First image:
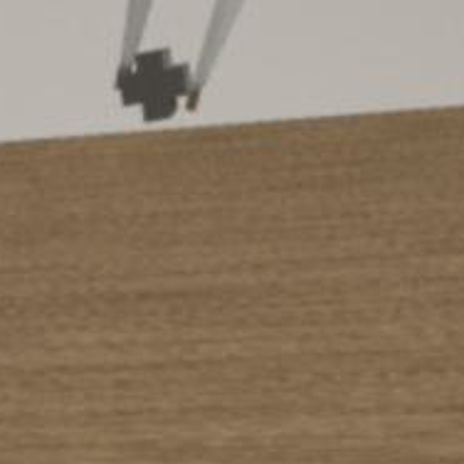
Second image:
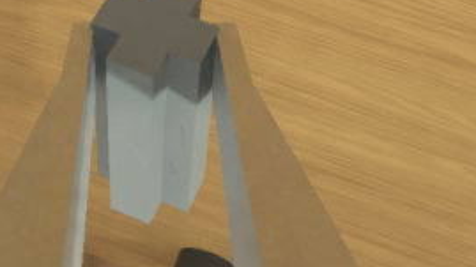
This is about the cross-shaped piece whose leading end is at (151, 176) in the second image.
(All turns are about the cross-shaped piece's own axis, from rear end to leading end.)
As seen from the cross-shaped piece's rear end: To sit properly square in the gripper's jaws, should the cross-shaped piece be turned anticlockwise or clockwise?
Anticlockwise
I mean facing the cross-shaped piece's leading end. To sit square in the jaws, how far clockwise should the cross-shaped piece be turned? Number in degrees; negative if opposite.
+25
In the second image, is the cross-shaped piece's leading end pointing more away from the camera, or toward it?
Away
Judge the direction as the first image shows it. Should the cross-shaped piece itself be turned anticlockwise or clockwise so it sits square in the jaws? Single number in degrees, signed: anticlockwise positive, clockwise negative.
-25
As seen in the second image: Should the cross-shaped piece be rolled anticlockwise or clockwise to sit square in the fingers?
Anticlockwise
